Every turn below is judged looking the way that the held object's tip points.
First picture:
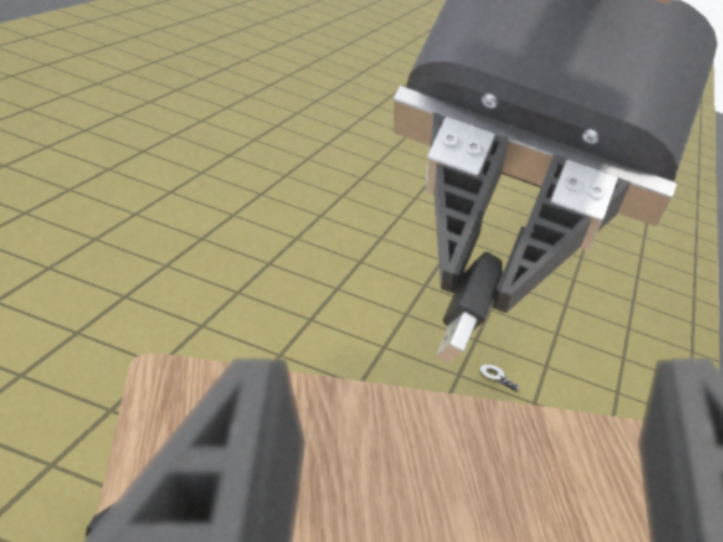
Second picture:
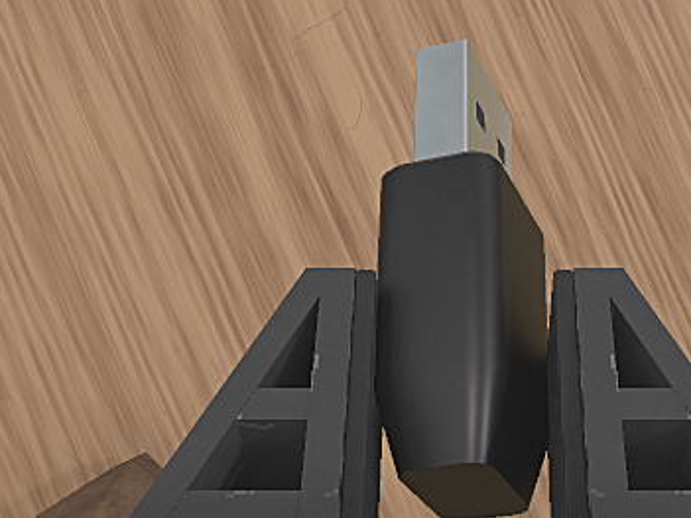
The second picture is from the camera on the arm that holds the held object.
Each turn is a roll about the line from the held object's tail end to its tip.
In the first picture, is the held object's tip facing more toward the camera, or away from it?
Toward
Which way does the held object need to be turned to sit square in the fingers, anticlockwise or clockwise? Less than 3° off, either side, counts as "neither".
Clockwise
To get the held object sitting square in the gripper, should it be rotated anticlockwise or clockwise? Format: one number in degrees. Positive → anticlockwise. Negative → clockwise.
-19.4
